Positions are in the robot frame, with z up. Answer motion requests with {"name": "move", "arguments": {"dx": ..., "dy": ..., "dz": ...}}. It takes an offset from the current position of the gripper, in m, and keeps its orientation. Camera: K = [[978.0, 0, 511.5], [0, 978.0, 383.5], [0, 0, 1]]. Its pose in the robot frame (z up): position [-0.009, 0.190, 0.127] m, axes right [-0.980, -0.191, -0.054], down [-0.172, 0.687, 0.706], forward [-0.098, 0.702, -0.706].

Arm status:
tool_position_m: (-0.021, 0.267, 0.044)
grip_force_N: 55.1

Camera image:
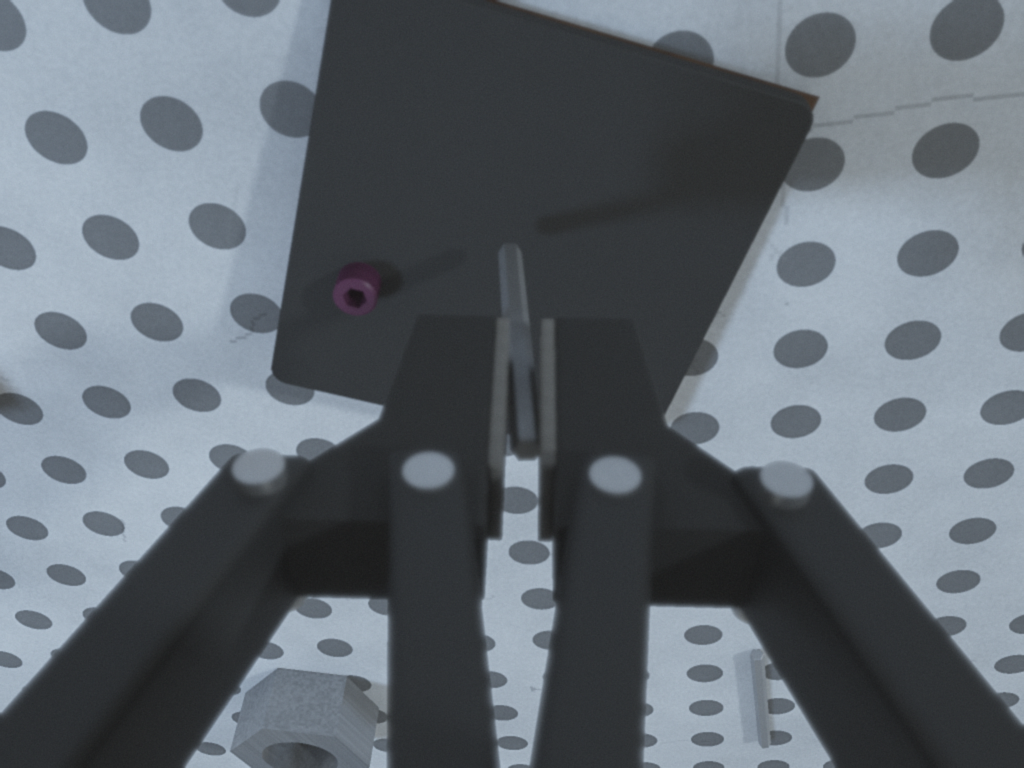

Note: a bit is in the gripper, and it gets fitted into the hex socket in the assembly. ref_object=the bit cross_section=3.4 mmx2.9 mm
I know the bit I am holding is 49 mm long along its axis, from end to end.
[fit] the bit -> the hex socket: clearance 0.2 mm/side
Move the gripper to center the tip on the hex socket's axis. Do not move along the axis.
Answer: {"name": "move", "arguments": {"dx": 0.021, "dy": 0.014, "dz": 0.002}}
